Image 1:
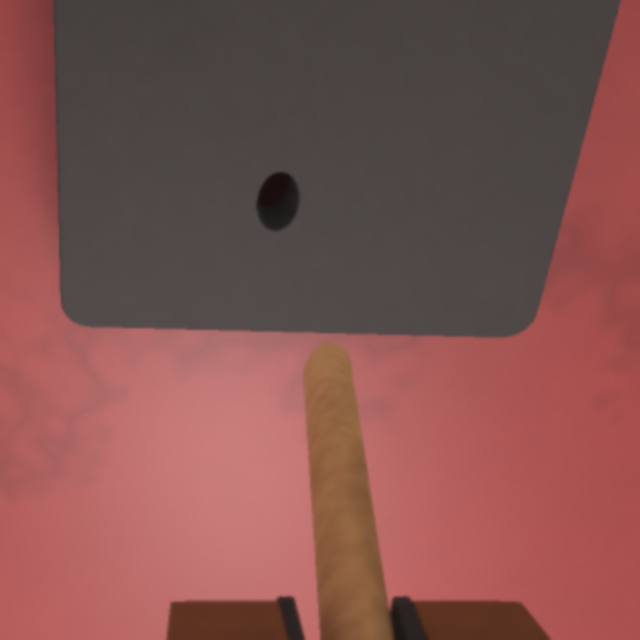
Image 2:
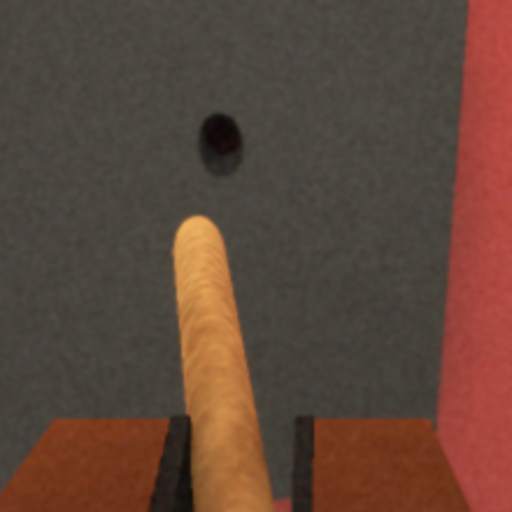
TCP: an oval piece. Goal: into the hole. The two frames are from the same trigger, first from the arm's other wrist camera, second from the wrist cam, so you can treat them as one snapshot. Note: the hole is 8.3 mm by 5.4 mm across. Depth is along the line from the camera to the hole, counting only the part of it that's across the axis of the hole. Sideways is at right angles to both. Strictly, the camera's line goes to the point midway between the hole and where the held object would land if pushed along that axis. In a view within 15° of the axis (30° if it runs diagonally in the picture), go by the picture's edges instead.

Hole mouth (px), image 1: x=278, y=201
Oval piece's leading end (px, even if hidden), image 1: x=326, y=371
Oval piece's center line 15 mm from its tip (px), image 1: x=339, y=484
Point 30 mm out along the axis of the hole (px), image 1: x=322, y=324
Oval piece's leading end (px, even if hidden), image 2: x=199, y=252
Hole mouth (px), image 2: x=220, y=146
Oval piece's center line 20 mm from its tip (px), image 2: x=216, y=378
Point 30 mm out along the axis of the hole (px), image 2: x=204, y=264
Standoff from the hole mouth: 33.6 mm
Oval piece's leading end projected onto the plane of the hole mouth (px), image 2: x=218, y=122
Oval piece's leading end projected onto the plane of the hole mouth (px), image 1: x=276, y=222

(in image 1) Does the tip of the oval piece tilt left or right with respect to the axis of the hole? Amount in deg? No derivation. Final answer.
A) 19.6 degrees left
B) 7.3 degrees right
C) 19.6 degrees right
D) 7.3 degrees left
B

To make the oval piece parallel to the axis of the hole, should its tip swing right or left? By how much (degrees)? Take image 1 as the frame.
Left, 7.3 degrees

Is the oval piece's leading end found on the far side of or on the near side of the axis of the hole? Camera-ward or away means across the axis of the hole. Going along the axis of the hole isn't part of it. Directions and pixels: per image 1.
Far side

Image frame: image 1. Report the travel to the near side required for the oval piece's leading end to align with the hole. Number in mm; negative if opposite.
+2.8

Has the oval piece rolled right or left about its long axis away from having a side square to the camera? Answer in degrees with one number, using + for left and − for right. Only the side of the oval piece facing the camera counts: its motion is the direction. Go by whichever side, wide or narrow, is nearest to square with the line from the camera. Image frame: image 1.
-11.7
